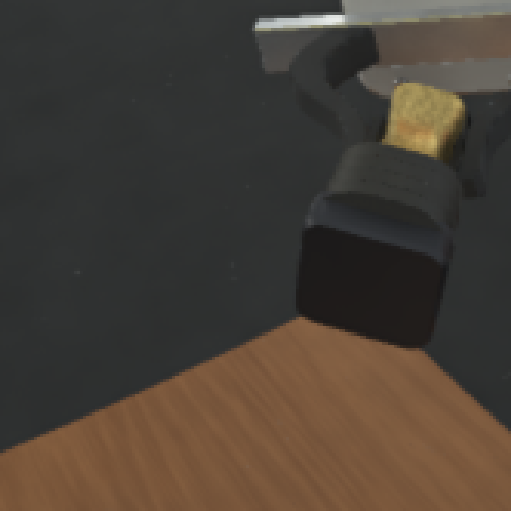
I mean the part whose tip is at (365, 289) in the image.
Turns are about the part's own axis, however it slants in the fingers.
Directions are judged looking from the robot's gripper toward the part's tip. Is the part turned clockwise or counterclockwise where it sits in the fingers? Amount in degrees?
19° counterclockwise
